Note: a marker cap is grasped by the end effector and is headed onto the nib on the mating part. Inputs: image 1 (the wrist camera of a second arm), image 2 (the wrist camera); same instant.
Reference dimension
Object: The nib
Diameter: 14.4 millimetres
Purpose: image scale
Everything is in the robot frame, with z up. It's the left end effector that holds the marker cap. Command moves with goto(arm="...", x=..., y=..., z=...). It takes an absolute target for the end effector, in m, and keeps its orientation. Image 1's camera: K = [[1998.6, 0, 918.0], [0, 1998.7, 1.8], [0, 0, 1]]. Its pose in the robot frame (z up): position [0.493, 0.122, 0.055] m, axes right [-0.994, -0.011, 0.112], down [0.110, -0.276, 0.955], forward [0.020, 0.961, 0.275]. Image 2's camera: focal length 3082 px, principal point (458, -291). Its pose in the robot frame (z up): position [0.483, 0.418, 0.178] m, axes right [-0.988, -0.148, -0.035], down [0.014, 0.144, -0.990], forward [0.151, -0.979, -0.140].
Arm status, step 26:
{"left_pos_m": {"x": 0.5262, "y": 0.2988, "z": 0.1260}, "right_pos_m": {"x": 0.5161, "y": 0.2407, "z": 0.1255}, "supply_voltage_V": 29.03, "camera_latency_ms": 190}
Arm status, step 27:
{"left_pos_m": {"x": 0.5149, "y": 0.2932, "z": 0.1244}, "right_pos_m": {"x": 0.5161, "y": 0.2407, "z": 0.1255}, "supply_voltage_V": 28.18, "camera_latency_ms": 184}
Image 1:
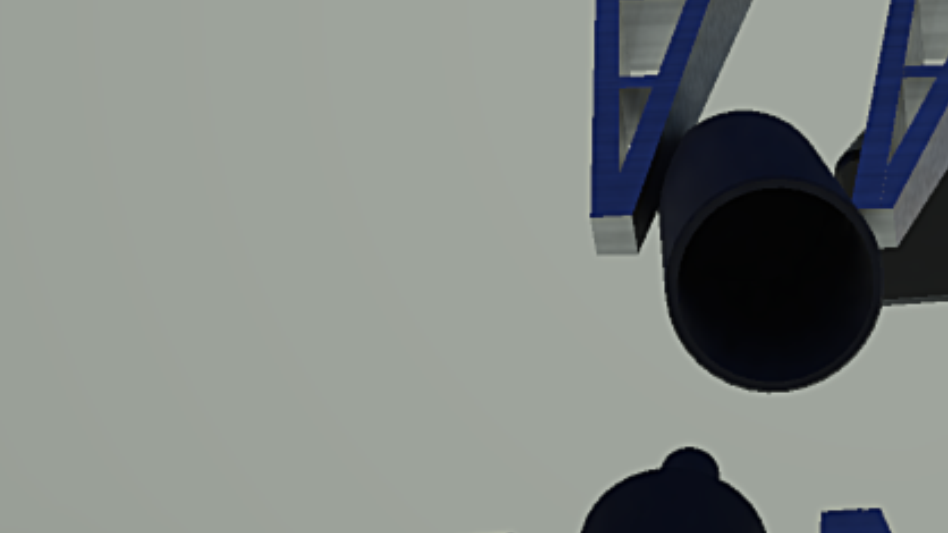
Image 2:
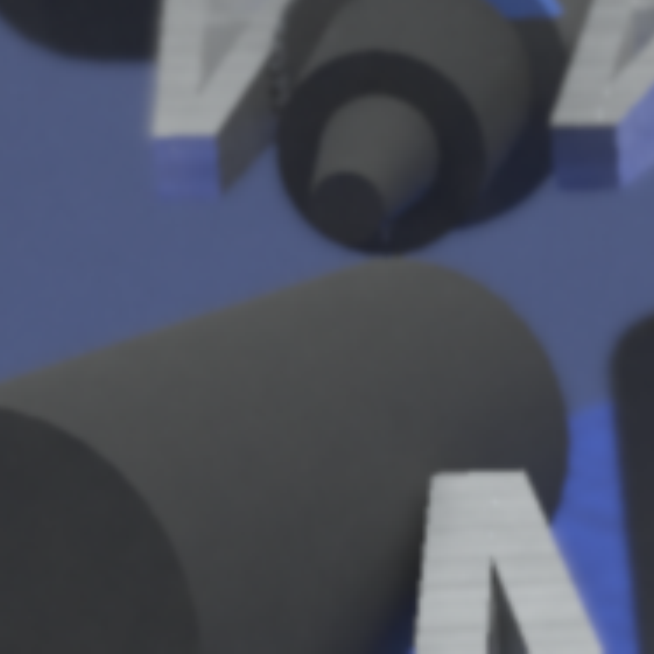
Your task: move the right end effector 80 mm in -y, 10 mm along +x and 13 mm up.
goto(arm="right", x=0.5261, y=0.1607, z=0.1385)
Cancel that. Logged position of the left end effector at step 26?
{"x": 0.5262, "y": 0.2988, "z": 0.1260}
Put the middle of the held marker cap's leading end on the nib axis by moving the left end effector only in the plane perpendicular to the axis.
goto(arm="left", x=0.5210, y=0.2932, z=0.1306)
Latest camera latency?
184 ms
